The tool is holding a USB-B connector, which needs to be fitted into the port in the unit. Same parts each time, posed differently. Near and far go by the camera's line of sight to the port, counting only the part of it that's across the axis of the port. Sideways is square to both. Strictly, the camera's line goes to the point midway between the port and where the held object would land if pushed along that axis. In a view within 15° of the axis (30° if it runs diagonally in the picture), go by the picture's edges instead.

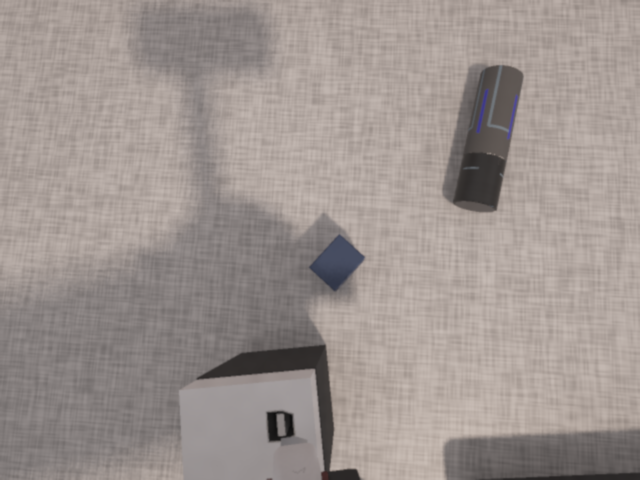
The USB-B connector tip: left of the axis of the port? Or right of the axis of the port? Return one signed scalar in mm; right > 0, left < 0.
7
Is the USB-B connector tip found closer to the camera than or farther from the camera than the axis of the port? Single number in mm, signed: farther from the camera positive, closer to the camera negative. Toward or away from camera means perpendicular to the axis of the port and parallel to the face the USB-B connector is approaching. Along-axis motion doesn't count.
0
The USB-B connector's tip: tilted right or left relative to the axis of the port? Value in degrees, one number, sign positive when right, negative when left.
-8
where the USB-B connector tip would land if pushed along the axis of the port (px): [300, 436]
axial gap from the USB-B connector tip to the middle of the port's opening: 13 mm

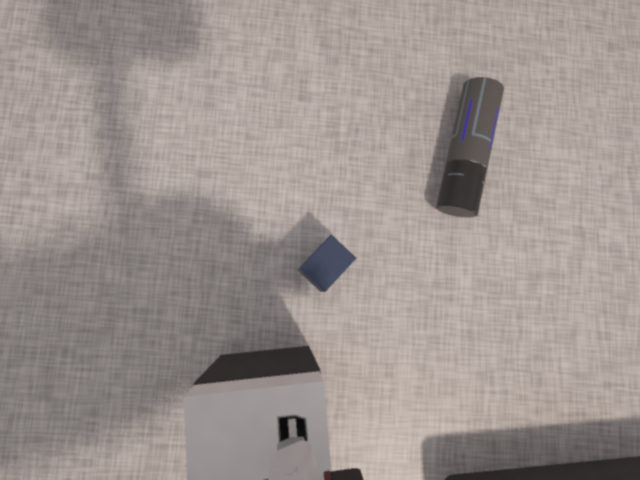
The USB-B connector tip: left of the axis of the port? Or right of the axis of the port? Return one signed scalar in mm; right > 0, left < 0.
0
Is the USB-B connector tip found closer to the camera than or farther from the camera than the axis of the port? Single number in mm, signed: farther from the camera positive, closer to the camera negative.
3
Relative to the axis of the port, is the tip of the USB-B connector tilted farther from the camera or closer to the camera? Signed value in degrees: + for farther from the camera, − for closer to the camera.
0
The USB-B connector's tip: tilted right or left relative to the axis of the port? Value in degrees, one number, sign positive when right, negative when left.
0
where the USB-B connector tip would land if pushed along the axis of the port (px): [293, 440]
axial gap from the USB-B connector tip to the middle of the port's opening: 9 mm

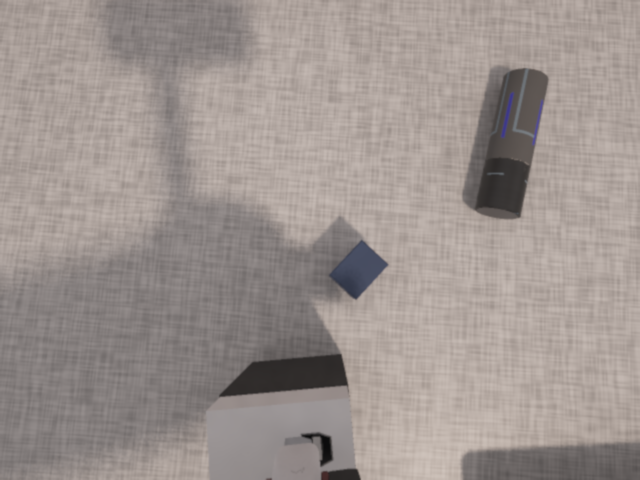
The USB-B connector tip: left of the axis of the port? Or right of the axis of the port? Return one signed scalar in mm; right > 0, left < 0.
-5
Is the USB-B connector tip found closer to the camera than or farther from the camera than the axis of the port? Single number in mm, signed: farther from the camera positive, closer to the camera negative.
0
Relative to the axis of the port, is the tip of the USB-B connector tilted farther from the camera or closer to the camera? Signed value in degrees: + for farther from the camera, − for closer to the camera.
1
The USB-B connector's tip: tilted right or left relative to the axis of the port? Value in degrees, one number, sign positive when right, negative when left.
-2
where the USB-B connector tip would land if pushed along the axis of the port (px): [300, 446]
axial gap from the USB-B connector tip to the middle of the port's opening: 4 mm

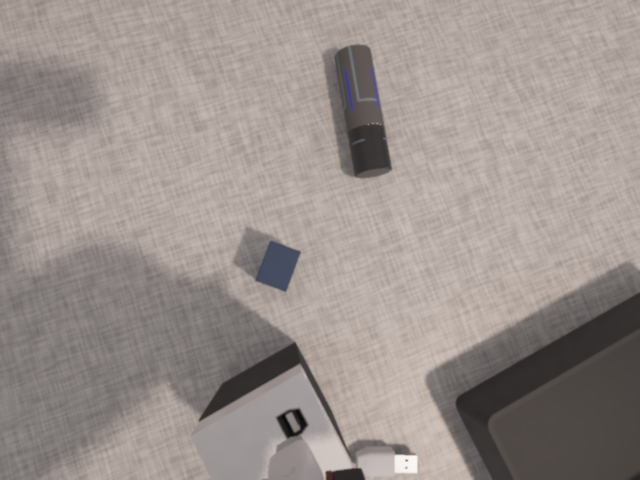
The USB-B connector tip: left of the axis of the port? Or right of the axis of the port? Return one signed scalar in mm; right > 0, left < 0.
0
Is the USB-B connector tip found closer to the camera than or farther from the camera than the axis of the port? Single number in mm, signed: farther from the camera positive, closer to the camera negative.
0
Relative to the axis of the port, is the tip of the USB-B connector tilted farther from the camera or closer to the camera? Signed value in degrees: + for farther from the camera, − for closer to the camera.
0
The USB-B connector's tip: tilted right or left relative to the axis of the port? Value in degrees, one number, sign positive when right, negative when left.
0
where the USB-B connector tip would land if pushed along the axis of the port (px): [292, 422]
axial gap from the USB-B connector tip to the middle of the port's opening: 27 mm

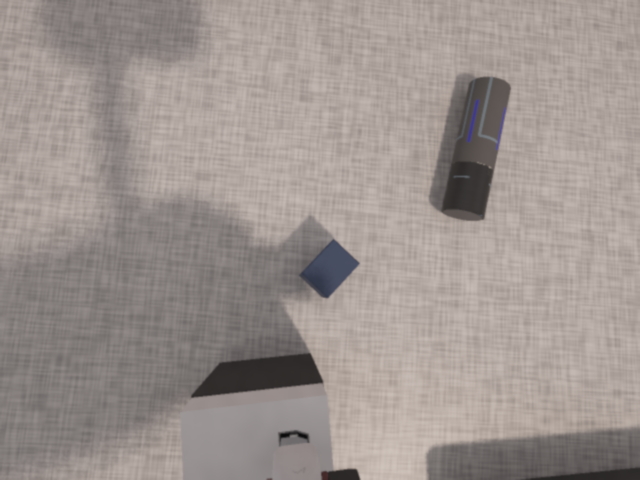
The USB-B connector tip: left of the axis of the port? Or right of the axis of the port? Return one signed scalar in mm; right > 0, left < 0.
0
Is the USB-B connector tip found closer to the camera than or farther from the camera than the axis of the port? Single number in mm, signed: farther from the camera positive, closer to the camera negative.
0
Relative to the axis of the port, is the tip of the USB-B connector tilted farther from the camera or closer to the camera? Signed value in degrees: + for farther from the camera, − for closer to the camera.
0
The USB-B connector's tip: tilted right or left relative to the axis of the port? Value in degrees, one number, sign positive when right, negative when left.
0
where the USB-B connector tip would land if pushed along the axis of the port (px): [294, 447]
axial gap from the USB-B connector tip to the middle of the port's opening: 3 mm

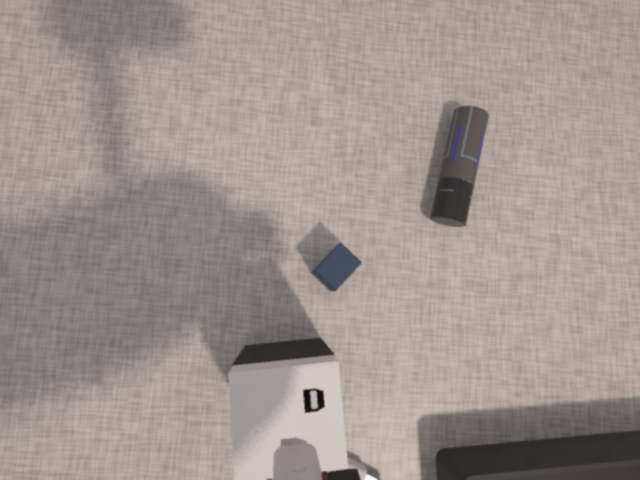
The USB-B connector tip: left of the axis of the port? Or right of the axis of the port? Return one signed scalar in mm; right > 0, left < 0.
-9
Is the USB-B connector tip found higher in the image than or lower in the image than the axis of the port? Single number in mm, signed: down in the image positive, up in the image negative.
4
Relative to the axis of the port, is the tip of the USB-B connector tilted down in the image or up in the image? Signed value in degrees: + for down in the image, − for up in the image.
1
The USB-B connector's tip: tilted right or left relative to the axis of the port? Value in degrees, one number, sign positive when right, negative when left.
0
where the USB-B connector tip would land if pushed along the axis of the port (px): [291, 410]
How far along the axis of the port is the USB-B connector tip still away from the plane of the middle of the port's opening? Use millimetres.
Hard to tell when looking along the axis: about 36 to 55 mm. A side view would help.

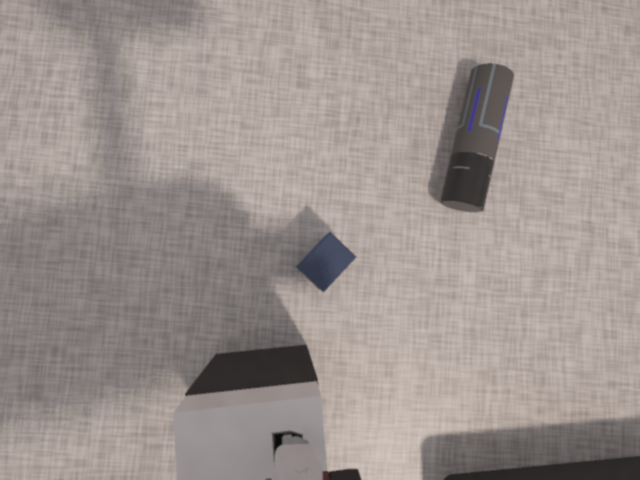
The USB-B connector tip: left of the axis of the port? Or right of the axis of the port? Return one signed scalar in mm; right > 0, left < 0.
2
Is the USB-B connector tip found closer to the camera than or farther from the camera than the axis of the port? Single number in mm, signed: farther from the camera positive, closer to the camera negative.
0
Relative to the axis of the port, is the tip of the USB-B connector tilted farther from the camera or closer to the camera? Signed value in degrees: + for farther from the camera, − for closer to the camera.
3
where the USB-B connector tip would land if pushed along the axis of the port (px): [294, 446]
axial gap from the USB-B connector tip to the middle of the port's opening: 3 mm
